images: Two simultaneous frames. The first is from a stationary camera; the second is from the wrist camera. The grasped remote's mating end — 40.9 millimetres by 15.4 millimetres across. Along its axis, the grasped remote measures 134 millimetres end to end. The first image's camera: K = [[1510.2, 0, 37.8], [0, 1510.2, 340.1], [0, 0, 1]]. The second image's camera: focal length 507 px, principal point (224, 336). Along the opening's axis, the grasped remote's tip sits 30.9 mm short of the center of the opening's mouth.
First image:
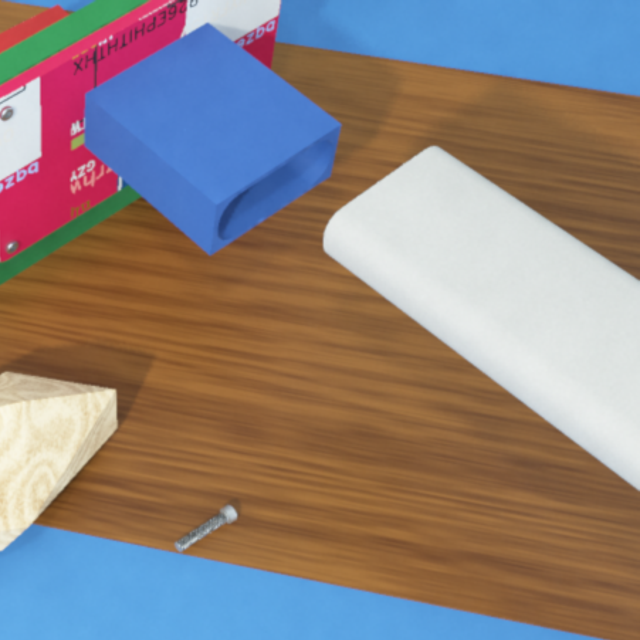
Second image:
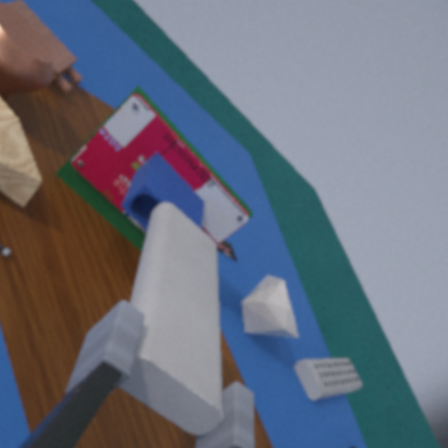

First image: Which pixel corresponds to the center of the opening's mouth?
(275, 189)
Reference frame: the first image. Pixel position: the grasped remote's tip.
(381, 199)
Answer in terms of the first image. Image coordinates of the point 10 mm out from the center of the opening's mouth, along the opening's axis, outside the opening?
(302, 211)
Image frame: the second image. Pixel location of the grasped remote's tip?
(184, 232)
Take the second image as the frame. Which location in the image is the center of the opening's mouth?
(161, 223)
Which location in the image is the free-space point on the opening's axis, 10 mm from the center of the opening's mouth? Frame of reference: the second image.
(158, 231)
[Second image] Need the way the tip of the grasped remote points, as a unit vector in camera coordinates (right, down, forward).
[-0.03, -0.57, 0.82]
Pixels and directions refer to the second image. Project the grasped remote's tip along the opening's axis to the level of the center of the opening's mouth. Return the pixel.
(189, 207)
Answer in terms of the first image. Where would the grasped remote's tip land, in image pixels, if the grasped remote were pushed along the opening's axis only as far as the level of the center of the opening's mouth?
(295, 131)
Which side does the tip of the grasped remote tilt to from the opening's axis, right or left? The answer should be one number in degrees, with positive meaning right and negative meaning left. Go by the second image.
-2
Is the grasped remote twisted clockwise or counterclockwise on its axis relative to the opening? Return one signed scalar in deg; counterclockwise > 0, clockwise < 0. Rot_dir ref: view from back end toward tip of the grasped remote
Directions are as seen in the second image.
4
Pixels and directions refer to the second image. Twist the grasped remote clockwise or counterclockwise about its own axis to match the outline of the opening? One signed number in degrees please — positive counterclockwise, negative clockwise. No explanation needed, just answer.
-4
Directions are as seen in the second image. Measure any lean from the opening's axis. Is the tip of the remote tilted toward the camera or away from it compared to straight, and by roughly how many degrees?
Away from the camera, 6°
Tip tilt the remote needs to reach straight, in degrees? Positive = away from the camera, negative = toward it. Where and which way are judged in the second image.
-6°
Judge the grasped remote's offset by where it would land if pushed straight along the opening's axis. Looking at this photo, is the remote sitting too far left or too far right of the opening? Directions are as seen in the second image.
It's sitting too far right.
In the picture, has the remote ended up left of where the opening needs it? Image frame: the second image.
No
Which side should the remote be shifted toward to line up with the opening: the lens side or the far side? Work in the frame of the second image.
the far side
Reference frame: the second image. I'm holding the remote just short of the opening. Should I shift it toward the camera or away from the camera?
I should shift it away from the camera.
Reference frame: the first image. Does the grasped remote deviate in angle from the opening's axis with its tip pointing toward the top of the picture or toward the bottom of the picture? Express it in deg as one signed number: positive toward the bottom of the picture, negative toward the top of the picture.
2
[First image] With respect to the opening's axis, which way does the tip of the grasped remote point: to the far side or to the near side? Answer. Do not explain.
Far side
